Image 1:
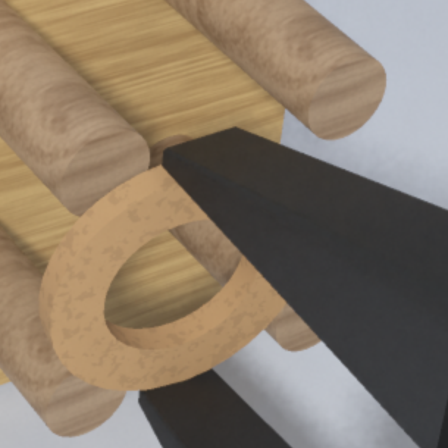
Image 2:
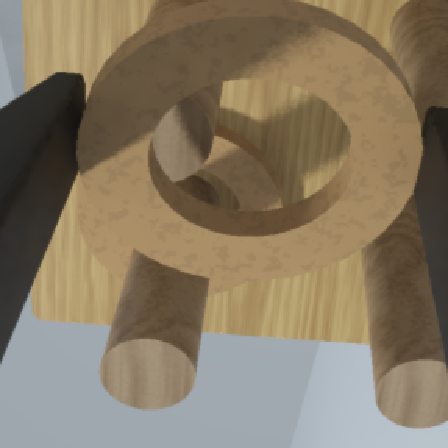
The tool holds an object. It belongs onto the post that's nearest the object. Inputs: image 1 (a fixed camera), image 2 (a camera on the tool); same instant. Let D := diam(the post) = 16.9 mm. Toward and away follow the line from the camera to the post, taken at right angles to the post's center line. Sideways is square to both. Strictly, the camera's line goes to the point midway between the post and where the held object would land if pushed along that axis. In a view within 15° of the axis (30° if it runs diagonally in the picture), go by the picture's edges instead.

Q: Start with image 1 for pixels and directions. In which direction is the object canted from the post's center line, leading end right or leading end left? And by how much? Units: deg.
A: right, 8°
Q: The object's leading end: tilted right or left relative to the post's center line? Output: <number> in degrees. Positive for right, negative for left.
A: 8
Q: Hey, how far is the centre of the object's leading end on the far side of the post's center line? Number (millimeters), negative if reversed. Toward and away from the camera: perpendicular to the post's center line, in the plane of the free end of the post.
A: 15.9
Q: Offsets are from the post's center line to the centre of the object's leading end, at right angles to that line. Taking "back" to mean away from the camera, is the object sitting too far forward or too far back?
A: too far back
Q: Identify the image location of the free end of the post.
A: [105, 174]
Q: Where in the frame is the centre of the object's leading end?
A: [169, 265]
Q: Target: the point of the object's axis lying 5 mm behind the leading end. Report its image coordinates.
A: [181, 285]
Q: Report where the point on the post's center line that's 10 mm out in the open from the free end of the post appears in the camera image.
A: [138, 208]
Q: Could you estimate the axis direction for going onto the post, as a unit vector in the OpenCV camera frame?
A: [-0.54, -0.52, 0.66]
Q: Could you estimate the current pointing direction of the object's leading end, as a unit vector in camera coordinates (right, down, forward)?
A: [-0.42, -0.60, 0.68]
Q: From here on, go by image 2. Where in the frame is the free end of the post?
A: [157, 136]
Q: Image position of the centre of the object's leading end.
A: [252, 138]
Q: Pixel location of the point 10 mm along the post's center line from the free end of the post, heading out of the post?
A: [147, 173]
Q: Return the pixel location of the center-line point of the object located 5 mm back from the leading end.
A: [252, 161]
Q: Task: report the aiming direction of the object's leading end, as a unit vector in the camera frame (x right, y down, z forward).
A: [-0.06, -0.54, 0.84]
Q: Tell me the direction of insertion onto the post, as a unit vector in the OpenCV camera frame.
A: [-0.02, -0.41, 0.91]
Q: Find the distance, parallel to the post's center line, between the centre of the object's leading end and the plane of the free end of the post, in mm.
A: 9.9 mm
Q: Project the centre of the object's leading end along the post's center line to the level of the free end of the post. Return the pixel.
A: [255, 103]
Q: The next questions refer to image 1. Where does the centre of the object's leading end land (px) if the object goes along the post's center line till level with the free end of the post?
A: [137, 231]
